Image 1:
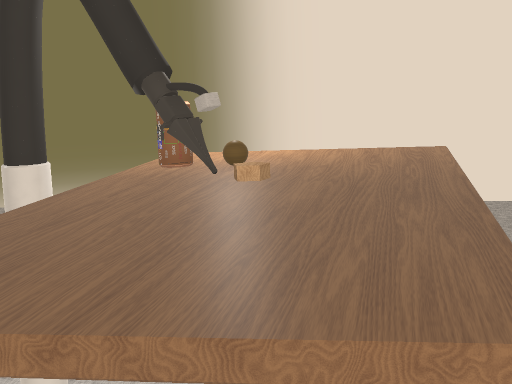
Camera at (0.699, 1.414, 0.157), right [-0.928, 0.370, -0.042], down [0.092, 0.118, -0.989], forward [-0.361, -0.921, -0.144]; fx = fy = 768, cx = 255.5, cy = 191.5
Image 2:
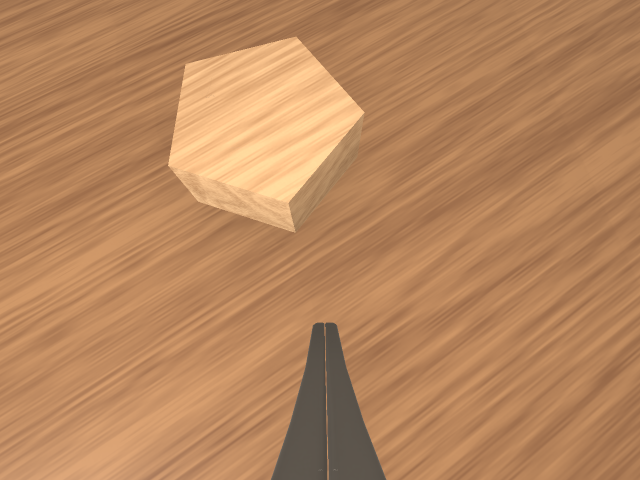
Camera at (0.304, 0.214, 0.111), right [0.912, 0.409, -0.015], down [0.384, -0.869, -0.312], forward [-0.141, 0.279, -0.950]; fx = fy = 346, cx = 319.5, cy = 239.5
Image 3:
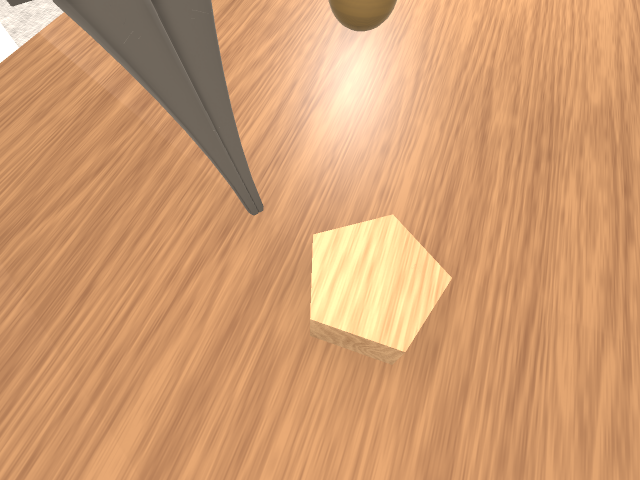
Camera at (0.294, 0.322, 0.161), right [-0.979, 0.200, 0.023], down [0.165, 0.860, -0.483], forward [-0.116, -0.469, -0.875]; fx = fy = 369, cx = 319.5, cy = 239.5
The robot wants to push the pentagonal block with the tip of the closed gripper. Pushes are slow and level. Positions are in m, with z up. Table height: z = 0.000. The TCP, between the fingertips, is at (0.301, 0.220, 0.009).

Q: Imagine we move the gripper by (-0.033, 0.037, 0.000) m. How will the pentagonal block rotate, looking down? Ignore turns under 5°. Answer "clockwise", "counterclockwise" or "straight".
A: straight
